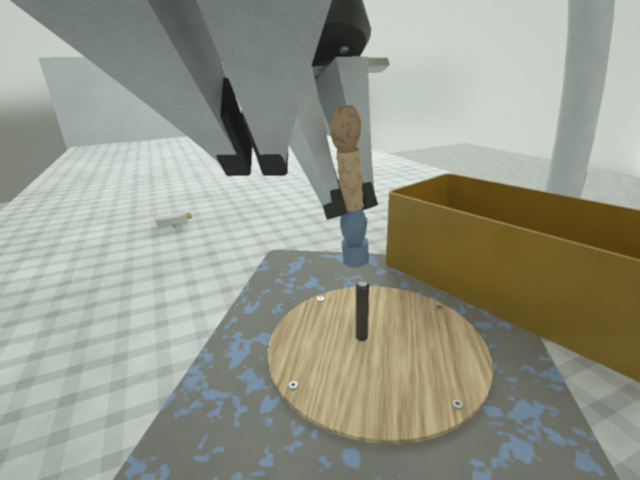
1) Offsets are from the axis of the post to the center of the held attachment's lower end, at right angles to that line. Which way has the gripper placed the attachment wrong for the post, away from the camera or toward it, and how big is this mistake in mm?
Away from the camera, 7 mm.

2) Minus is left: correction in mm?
4 mm

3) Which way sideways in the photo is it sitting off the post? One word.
left

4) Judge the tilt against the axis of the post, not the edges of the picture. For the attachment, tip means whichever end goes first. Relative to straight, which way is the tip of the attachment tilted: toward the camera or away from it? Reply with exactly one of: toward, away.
away

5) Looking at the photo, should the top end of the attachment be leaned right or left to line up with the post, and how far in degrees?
Right, 4°

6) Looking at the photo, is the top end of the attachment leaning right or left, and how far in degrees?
Left, 4°

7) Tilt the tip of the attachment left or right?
Left
